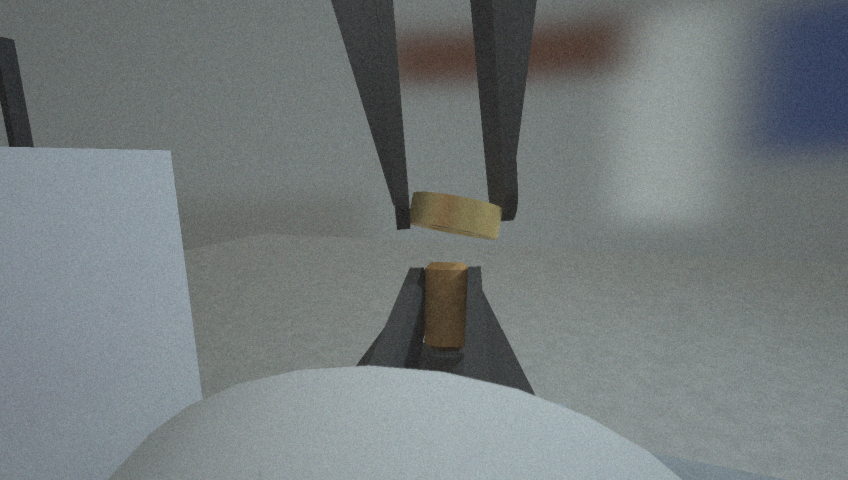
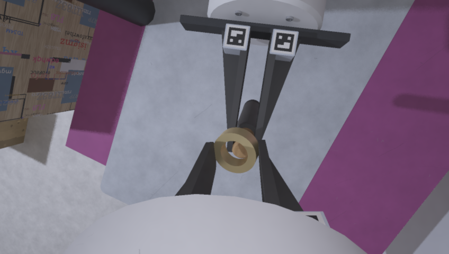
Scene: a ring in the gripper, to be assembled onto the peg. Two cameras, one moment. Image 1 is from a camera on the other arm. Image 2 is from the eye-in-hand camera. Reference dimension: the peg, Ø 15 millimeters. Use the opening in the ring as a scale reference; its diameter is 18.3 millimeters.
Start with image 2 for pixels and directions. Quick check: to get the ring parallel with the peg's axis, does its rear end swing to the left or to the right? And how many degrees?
9° right

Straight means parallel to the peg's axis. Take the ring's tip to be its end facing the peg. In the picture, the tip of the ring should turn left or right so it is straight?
left

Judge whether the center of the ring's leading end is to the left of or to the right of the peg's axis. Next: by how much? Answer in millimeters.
3 mm left

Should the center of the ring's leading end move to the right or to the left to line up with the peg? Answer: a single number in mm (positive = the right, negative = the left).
+3

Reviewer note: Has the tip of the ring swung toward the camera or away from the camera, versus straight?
The tip has swung 4° toward the camera.

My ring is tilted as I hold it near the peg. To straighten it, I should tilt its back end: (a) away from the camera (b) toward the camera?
b

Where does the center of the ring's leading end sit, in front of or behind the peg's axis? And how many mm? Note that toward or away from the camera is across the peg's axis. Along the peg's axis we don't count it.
8 mm in front

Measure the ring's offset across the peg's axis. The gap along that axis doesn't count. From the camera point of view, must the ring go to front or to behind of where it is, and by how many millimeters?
To behind, 8 mm
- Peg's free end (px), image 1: (447, 262)
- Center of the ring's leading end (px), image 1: (451, 231)
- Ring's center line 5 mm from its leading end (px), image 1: (454, 216)
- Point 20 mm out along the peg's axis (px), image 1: (448, 203)
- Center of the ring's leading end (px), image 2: (238, 147)
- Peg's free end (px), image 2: (241, 150)
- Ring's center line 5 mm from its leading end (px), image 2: (236, 150)
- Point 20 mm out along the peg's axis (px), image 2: (237, 165)
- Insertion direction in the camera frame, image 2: [0.19, -0.37, 0.91]
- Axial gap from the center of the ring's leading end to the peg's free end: 10 mm
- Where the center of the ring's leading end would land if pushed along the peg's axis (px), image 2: (240, 140)
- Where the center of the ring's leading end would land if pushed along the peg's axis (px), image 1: (451, 264)

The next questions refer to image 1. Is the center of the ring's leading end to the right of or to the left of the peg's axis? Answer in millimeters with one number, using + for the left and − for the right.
-1
